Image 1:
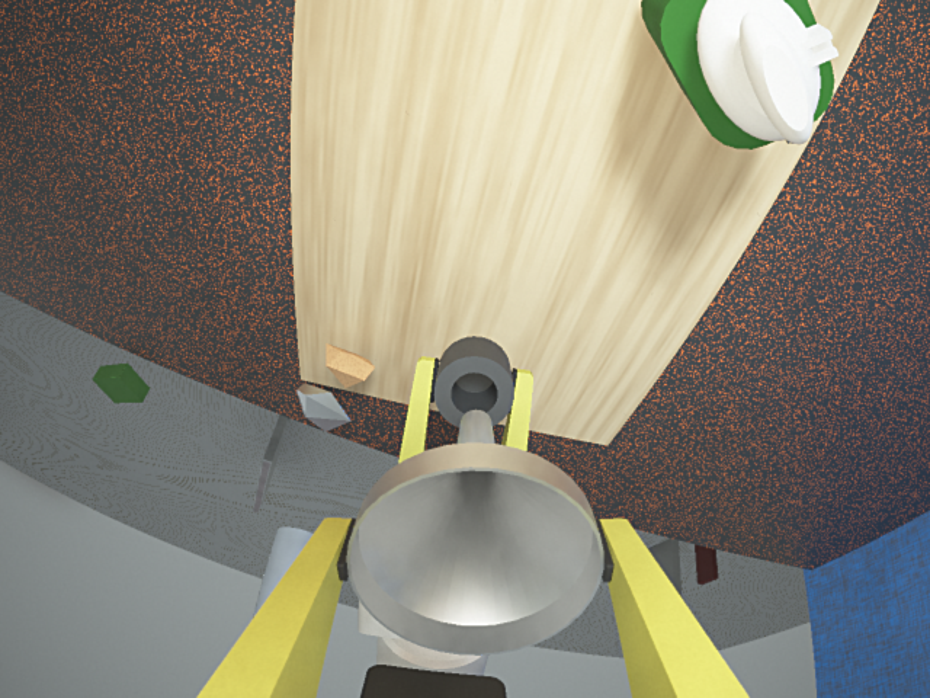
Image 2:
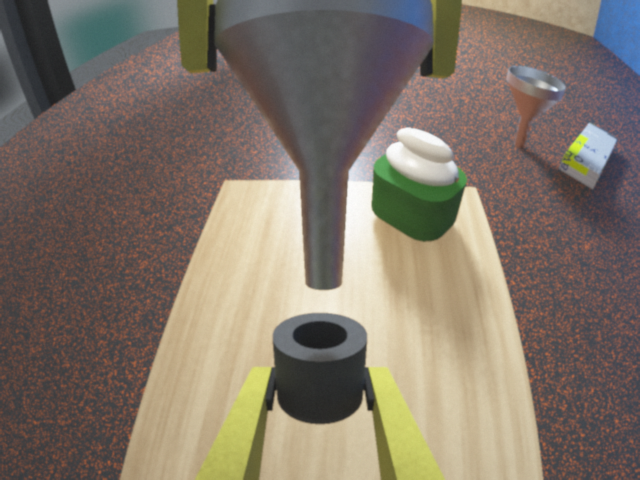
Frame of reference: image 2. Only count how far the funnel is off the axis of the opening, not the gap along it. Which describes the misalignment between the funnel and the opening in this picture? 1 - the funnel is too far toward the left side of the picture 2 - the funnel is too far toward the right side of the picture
2
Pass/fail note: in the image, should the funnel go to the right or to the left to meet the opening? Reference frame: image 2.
To the left
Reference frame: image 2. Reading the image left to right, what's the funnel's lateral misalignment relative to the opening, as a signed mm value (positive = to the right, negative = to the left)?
+1 mm
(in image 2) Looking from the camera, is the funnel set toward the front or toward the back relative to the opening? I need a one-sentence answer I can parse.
It is set toward the front.
